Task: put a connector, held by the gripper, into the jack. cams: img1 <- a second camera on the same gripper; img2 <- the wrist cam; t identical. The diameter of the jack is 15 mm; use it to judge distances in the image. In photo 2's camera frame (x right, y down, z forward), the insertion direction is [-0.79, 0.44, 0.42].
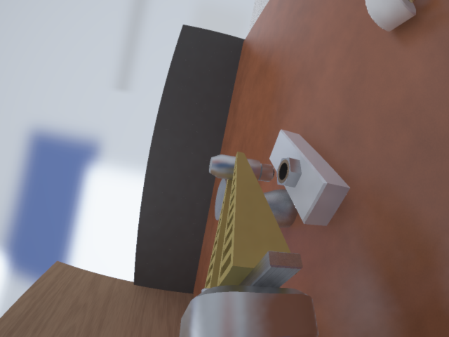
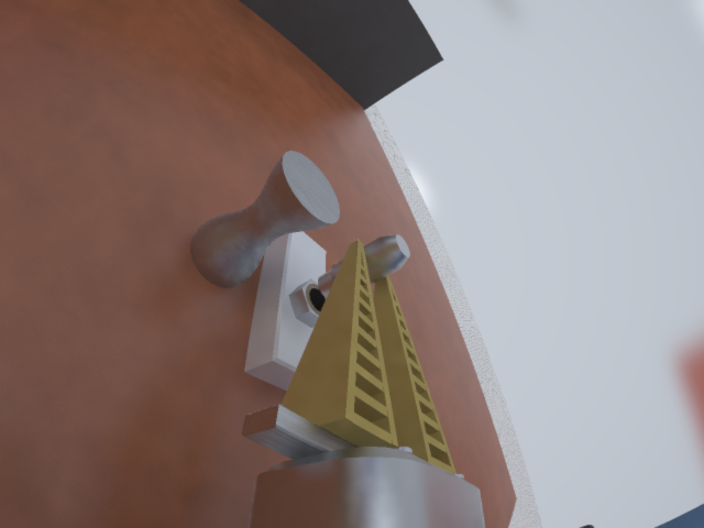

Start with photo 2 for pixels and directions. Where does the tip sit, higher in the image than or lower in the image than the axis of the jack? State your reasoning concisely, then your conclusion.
Tip at (324, 288), jack at (318, 300)
Gap along the axis ≈ 8.5 mm
Pushed straight in, it lands at (312, 294)
Its miss has a component of 7.2 px toward the top of the picture
Scale that way ≈ 1.76 px/mm
Offset = 7.2 / 1.76 = 4.1 mm
Answer: Higher
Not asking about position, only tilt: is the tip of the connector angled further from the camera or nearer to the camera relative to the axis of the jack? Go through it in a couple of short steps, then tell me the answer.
If it were straight, the connector would be seen about 59° from end-on
It's seen about 56° from end-on
Its rear end leans 59 - 56 = 3° nearer to the camera, so its tip points further from the camera
Answer: Further
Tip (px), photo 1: (271, 173)
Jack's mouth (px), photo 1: (283, 171)
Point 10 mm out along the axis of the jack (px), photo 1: (272, 169)
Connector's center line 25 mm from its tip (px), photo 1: (243, 169)
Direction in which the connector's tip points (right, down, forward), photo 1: [0.97, 0.14, 0.21]
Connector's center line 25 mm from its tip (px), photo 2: (359, 269)
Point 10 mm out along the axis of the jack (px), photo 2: (331, 293)
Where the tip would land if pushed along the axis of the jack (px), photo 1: (280, 175)
